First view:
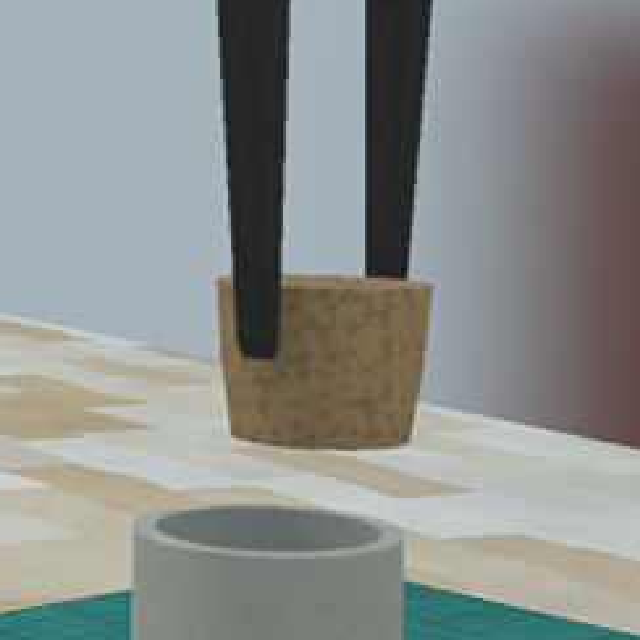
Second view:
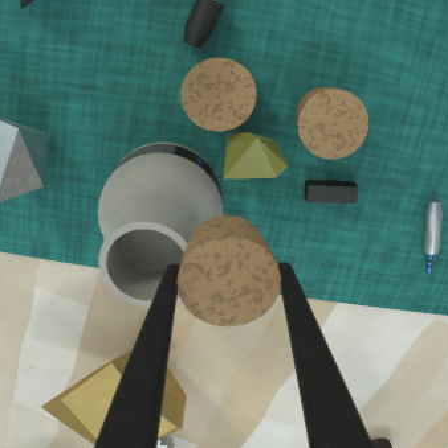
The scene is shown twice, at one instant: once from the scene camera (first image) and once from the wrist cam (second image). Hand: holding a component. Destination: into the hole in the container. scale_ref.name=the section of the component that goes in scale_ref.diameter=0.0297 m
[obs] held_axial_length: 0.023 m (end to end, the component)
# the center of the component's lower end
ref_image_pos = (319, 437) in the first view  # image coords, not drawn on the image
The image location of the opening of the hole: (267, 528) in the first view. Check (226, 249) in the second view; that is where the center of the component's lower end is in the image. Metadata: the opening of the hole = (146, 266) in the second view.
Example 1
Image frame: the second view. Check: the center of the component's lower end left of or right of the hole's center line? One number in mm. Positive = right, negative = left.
27.5

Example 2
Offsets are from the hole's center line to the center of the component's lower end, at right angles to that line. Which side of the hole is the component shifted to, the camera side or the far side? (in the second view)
The camera side, 14.9 mm.
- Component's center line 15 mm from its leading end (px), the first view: (322, 336)
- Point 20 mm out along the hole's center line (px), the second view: (138, 295)
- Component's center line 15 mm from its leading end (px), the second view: (228, 271)
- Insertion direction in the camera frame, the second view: [-0.06, -0.45, 0.89]
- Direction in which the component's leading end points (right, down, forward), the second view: [-0.08, -0.45, 0.89]
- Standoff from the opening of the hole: 7.8 mm
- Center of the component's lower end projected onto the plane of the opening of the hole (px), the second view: (226, 239)
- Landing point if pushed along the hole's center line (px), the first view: (318, 490)

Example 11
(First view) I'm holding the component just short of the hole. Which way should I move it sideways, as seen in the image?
Left.

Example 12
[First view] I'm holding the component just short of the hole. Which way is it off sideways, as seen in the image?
Right.
